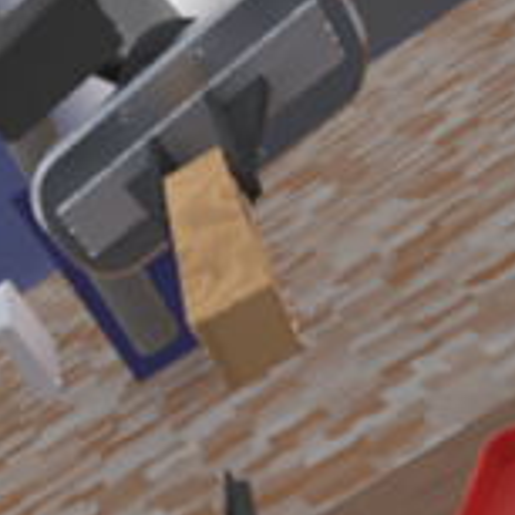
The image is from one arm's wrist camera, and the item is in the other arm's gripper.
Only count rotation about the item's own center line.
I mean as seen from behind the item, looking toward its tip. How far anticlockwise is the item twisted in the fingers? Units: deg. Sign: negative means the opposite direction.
+7

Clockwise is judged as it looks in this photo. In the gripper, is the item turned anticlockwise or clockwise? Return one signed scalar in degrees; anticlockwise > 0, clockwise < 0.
-7

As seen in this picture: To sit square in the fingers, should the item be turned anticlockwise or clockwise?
anticlockwise

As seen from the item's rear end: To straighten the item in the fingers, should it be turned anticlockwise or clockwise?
clockwise
